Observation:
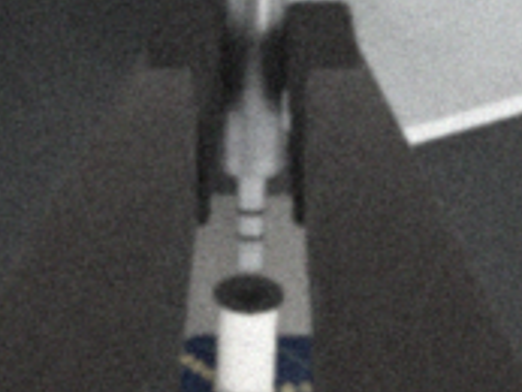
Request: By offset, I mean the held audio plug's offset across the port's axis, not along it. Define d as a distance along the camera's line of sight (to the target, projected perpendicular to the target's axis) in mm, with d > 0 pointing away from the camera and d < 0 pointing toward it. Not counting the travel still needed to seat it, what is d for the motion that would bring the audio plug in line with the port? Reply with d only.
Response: 4

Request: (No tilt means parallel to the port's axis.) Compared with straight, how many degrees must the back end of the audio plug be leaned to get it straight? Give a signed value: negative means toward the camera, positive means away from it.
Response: -6°

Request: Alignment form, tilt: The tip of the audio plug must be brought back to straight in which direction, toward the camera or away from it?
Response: The tip must be brought back 6° away from the camera.

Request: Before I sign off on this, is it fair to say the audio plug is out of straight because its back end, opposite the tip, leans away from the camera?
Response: Yes
